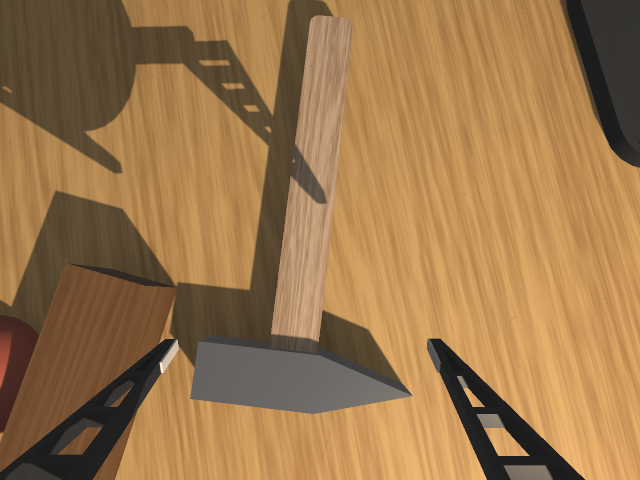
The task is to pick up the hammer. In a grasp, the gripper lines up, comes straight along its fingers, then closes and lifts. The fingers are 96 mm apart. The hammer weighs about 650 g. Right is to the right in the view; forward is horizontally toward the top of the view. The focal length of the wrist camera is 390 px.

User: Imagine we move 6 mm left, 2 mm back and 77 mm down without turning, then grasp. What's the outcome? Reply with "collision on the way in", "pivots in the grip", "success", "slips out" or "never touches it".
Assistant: collision on the way in
